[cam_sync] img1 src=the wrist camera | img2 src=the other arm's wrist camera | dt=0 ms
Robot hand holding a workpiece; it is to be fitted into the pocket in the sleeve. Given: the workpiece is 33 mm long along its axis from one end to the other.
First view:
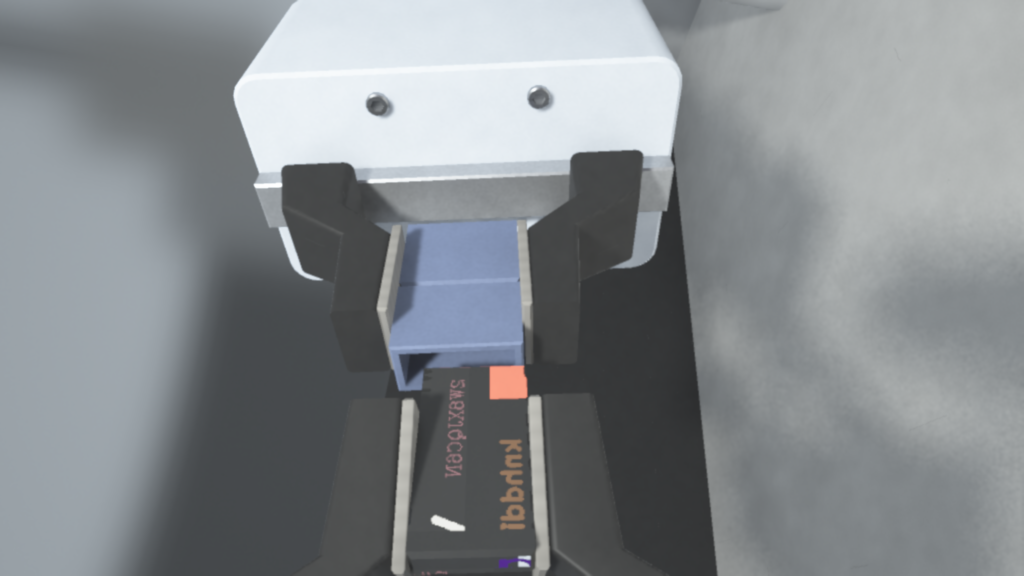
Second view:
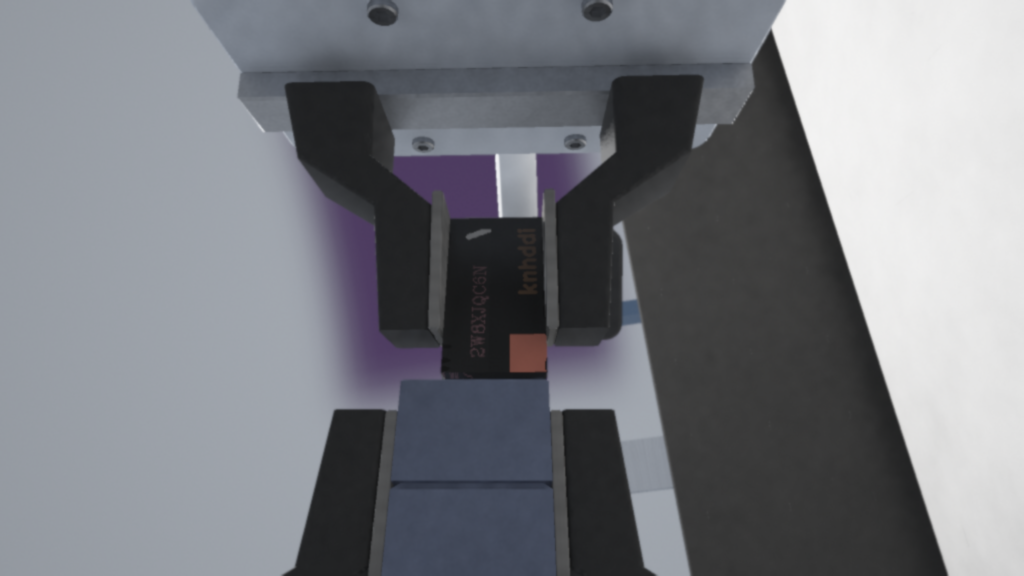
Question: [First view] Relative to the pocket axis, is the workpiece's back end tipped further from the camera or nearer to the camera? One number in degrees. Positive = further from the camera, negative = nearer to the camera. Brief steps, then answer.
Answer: If it were straight, the workpiece would be seen about 50° from end-on
It's seen about 50° from end-on
Its back end leans 50 - 50 = 0°
=> 0

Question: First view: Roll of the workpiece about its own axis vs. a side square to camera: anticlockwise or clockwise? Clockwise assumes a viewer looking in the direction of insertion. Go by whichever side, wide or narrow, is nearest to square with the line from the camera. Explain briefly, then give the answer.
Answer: Across its tip, its midline runs from x=430, y=376 to x=521, y=374
Square to the camera, that would run from x=429, y=374 to x=521, y=376
So it's rolled about 3° anticlockwise
=> Anticlockwise

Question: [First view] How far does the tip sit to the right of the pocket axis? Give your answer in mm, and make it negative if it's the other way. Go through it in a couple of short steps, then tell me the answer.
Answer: Tip at x=475, y=375, pocket at x=458, y=368
Gap along the axis ≈ 1.6 mm
Pushed straight in, it lands at x=475, y=368
Its miss has a component of 16.9 px to the right
Scale that way ≈ 5.8 px/mm
Offset = 16.9 / 5.8 = 2.9 mm
=> 2.9
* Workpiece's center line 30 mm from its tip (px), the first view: x=472, y=546
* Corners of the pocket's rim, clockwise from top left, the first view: x=398, y=354, x=514, y=349, x=516, y=382, x=405, y=386
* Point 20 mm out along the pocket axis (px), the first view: x=453, y=471
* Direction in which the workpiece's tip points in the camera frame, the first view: [-0.02, -0.67, 0.74]
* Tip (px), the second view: x=494, y=384
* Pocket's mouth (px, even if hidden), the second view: x=476, y=393
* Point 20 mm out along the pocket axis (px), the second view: x=479, y=288
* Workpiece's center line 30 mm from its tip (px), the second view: x=496, y=235
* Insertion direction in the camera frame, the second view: [0.00, 0.84, -0.54]
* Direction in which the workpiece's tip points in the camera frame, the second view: [0.00, 0.84, -0.54]
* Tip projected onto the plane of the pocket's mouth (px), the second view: x=494, y=393
